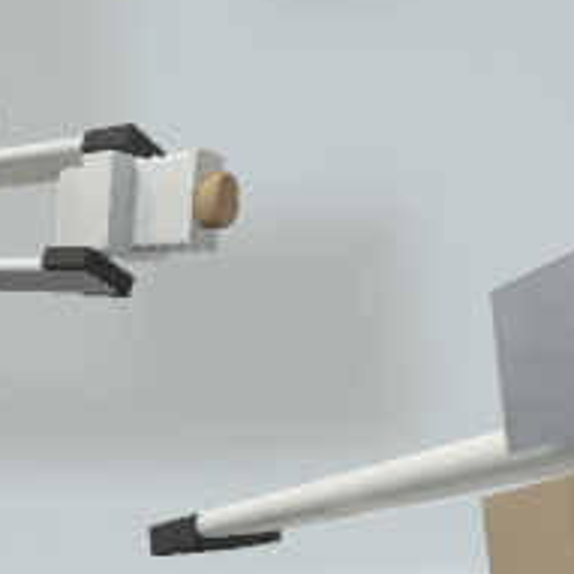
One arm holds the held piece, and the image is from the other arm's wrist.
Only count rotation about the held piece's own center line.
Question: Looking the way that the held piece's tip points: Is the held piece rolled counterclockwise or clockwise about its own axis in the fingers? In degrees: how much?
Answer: Clockwise, 20°

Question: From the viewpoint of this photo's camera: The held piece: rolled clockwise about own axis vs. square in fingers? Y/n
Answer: No

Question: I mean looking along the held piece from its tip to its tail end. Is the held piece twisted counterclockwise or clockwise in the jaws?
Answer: Counterclockwise
